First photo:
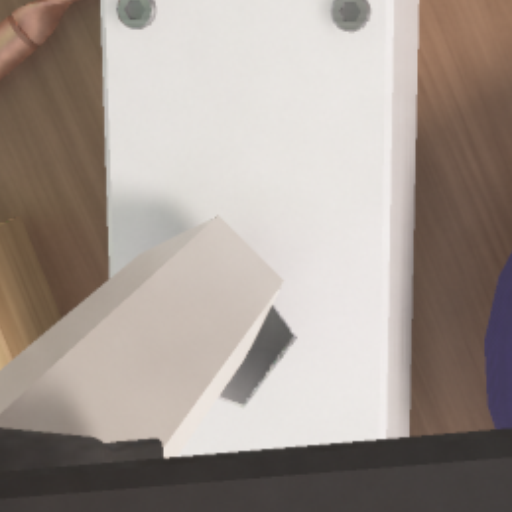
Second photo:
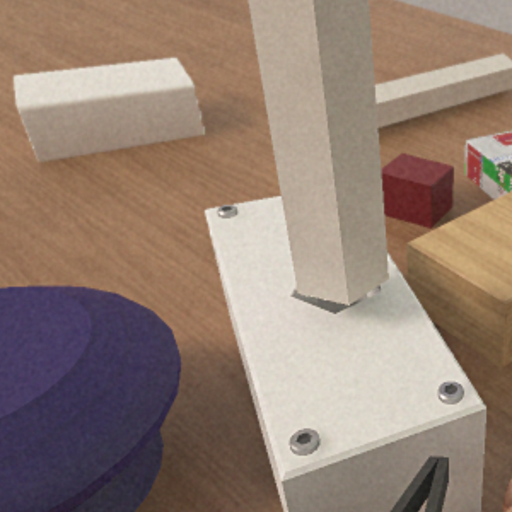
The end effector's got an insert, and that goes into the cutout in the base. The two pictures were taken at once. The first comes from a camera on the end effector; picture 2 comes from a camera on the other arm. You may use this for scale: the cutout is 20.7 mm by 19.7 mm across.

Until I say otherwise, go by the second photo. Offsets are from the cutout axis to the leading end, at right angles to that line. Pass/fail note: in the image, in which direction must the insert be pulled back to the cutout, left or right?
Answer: Left

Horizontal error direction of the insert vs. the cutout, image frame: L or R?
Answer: R

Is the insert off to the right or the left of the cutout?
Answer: It's off to the right.

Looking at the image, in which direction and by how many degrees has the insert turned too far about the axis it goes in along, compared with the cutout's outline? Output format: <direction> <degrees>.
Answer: counterclockwise 9

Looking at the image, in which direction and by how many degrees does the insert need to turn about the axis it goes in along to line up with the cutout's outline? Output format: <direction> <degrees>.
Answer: clockwise 9

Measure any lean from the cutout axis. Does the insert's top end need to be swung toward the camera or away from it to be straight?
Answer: The top end needs to be swung toward the camera.

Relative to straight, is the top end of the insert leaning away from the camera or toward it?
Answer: It leans 2 degrees away from the camera.

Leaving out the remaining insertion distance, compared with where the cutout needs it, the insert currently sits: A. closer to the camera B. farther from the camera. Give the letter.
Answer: A

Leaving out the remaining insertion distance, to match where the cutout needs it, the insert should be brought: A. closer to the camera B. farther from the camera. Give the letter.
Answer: B

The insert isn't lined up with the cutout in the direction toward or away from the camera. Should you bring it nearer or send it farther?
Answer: Farther
